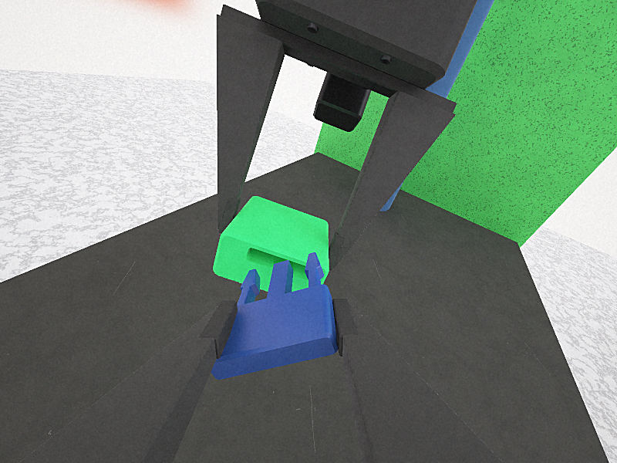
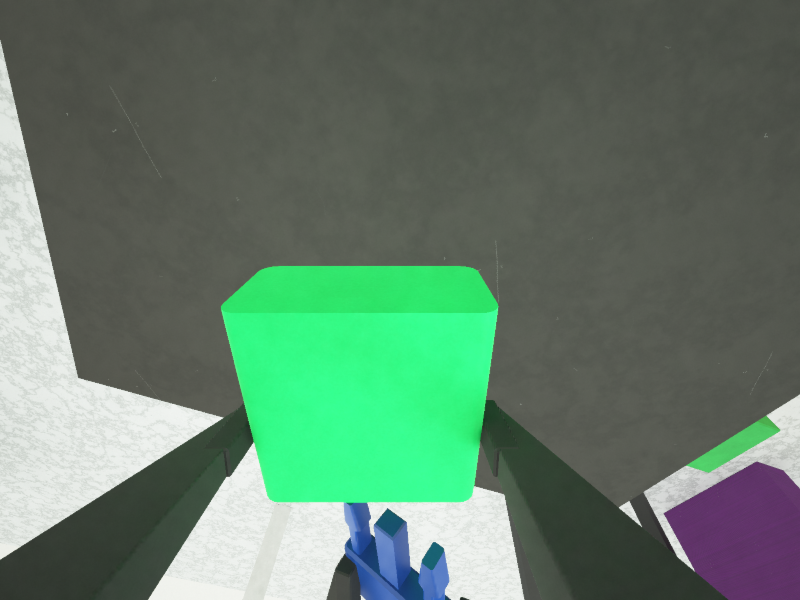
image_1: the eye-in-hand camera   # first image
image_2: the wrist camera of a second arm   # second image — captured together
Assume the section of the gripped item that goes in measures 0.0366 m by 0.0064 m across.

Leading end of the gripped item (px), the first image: (283, 266)
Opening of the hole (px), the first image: (283, 265)
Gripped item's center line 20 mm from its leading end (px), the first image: (279, 295)
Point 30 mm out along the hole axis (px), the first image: (272, 305)
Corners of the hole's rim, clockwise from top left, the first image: (249, 246), (321, 271), (315, 283), (245, 259)
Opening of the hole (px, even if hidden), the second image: (390, 480)
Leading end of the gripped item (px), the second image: (389, 522)
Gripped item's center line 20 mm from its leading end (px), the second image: (394, 563)
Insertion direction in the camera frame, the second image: [0.00, -0.91, -0.42]
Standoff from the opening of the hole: 9.8 mm
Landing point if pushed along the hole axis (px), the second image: (389, 500)
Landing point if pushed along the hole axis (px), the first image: (286, 256)

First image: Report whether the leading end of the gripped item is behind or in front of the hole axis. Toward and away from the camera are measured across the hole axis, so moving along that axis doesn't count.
In front

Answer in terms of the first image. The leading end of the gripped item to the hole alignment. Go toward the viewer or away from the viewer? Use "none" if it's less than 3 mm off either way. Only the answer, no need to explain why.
Away

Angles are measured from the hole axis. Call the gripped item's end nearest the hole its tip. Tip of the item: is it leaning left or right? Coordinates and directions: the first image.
Left.

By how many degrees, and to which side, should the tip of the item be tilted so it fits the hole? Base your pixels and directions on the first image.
3.5° to the right

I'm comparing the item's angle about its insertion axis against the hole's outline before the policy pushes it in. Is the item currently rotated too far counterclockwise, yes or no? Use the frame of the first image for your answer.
Yes.

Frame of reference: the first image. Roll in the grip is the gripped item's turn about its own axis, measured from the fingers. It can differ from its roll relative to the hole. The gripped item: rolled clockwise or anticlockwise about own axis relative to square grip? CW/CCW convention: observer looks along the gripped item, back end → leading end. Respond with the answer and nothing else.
Anticlockwise

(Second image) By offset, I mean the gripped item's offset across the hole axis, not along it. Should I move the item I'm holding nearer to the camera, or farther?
I should move it farther.
